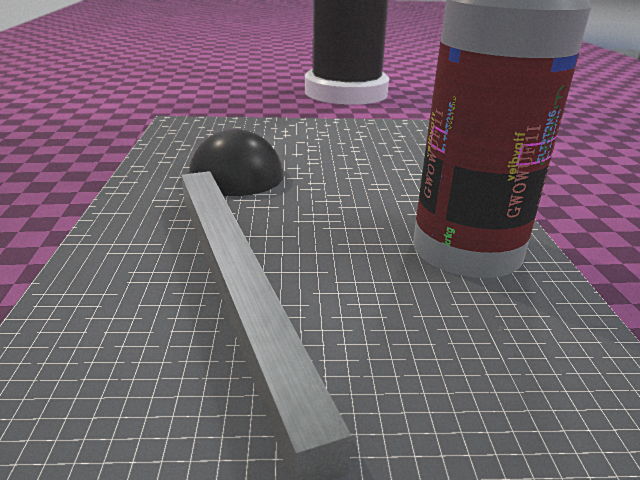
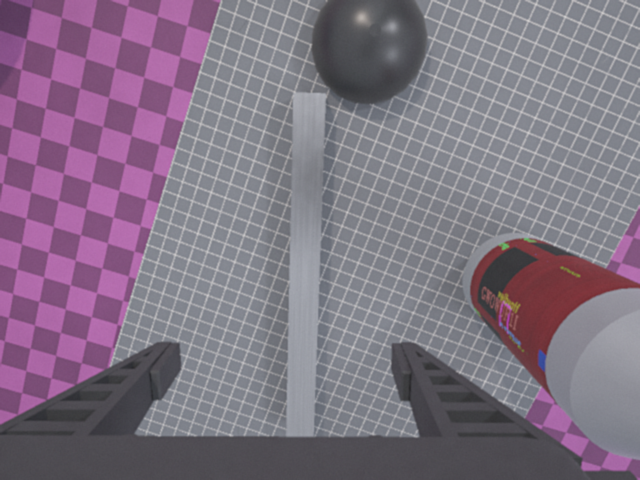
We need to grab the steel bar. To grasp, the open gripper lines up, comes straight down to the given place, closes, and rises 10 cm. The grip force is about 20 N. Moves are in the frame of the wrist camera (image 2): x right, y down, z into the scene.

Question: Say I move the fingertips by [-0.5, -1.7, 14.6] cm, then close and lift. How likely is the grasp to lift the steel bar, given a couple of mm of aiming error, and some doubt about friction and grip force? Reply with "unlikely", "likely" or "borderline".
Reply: borderline
